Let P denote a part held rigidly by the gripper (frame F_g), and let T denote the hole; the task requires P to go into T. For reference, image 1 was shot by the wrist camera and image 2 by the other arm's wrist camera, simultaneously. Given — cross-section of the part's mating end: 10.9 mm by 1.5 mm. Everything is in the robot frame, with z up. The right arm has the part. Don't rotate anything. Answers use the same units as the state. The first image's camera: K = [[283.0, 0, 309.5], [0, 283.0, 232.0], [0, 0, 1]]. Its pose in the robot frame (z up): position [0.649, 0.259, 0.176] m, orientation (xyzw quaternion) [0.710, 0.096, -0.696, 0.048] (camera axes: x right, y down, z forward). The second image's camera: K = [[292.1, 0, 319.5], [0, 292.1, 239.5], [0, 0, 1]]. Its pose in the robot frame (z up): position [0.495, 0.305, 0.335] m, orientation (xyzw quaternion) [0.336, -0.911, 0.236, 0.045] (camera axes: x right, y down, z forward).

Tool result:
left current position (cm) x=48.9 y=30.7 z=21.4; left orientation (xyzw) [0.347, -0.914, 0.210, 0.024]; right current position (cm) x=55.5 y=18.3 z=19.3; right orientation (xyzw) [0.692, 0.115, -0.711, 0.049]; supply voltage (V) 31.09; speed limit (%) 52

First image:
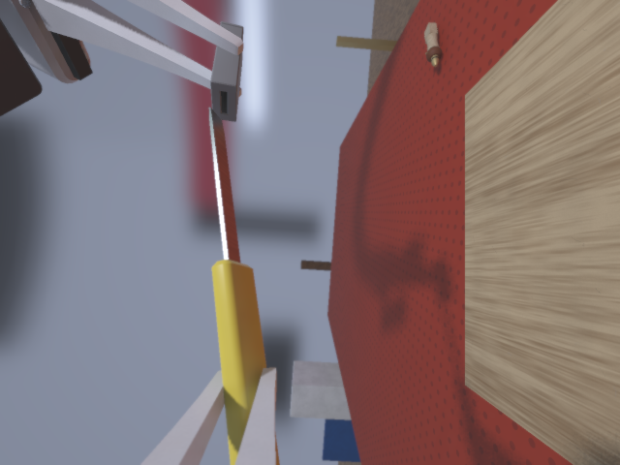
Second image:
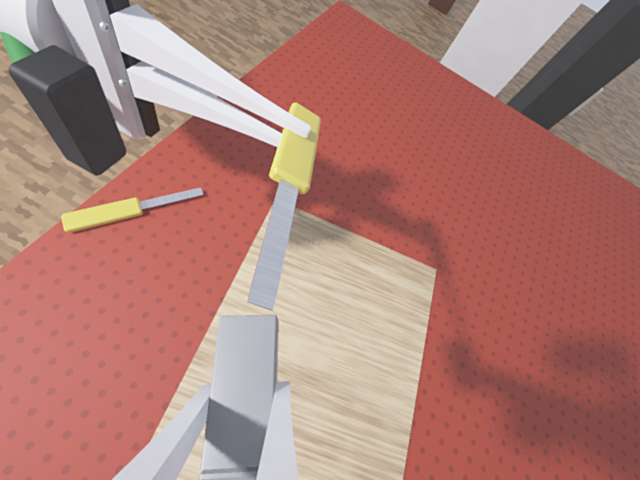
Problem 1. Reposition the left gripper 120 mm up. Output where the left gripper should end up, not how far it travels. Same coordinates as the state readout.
x=48.9 y=30.7 z=33.4
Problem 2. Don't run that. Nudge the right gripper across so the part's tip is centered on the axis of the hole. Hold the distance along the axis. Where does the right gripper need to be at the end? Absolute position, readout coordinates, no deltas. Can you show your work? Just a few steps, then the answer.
Now at x=55.5 y=18.3 z=19.3
Move by x=0.2 y=0.2 z=-0.4
x: 55.5 + 0.2 = 55.7
y: 18.3 + 0.2 = 18.5
z: 19.3 - 0.4 = 18.9
Final answer: x=55.7 y=18.5 z=18.9
